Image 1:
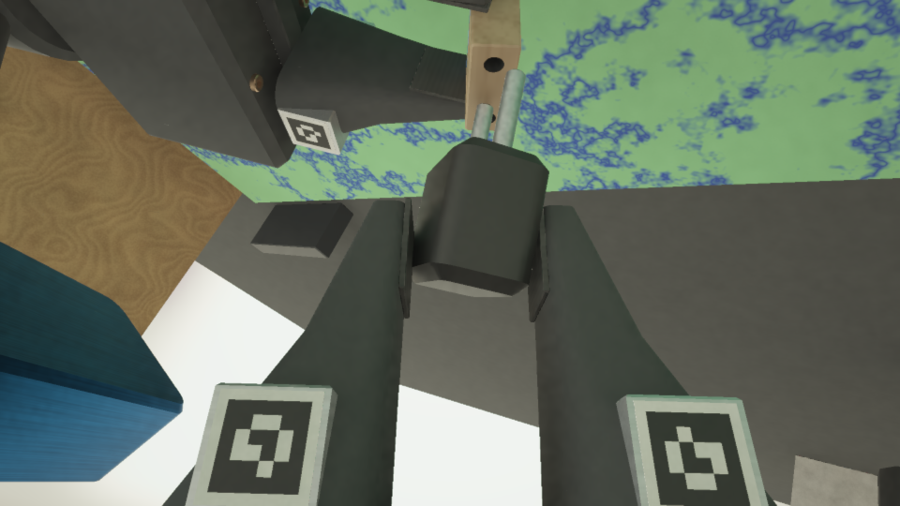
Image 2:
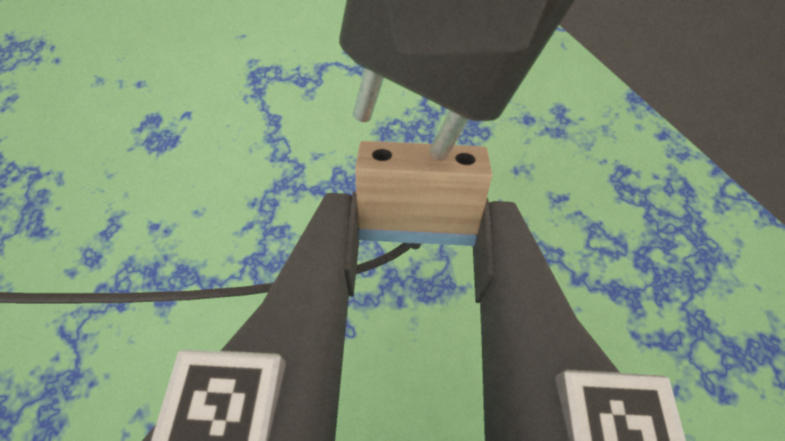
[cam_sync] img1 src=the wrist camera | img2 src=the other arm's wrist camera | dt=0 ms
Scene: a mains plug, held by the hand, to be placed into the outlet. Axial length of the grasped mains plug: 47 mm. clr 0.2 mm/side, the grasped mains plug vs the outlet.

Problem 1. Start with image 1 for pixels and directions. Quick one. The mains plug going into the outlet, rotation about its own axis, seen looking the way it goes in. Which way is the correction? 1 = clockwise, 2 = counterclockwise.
2
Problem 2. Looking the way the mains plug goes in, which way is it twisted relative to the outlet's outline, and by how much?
Clockwise, 17°
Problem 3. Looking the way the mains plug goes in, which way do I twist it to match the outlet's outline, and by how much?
Counterclockwise, 17°
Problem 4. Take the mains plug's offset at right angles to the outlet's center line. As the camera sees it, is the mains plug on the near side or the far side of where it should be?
the near side
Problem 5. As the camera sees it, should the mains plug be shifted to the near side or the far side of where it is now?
the far side
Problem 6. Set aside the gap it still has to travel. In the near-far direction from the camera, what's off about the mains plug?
It's too near the camera.
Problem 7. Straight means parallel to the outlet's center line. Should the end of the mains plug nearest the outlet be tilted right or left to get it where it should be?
left
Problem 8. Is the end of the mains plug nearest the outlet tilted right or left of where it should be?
right
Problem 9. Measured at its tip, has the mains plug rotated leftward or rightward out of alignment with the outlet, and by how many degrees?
Rightward, 11°
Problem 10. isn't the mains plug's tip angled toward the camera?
yes
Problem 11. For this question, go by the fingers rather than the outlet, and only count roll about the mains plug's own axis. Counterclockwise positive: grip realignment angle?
+16°
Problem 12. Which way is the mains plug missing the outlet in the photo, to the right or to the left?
It's missing it to the right.
